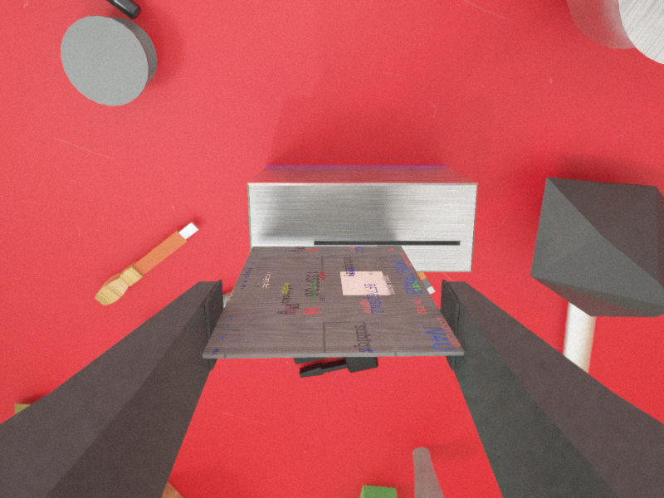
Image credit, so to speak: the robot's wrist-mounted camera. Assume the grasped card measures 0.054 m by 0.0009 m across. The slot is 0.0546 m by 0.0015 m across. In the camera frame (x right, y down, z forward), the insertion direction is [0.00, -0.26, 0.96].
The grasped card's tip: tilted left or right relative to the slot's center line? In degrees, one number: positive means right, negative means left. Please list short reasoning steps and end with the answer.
Tip at (327, 247)
50 mm back along its center line: (330, 294)
If it were straight, that would be at (325, 294)
The difference has a component of 4.7 px right
At about 3.67 px/mm, that's 4.7 / 3.67 = 1.3 mm
Its back end leans asin(1.3 / 50) = 1° that way, so its tip points left
Final answer: -1
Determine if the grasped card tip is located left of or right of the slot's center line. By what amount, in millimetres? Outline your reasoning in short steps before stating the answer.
Tip at (327, 247), slot at (387, 243)
Gap along the axis ≈ 5.3 mm
Pushed straight in, it lands at (327, 243)
Its miss has a component of 59.7 px left
Scale that way ≈ 2.67 px/mm
Offset = 59.7 / 2.67 = 22.4 mm
Final answer: left, 22.4 mm
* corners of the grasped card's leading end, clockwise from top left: (256, 246), (397, 245), (397, 247), (256, 248)
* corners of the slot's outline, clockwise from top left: (316, 241), (457, 241), (457, 245), (316, 245)
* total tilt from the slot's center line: 1°
